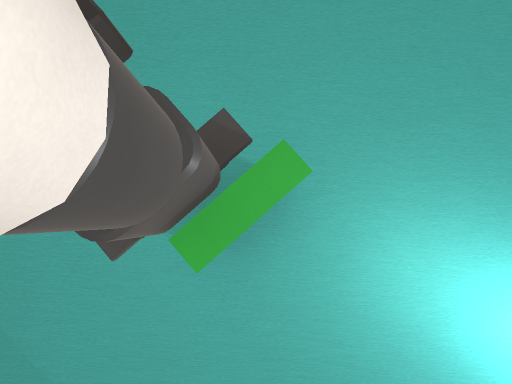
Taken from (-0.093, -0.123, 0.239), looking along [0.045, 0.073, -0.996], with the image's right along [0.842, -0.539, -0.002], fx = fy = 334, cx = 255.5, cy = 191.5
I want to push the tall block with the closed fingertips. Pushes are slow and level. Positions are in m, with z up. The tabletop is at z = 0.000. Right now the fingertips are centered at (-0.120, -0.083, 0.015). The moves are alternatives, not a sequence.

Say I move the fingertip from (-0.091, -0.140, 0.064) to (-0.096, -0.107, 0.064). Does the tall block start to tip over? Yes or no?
Yes

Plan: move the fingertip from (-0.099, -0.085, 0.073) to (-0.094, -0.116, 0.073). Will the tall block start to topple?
Yes.
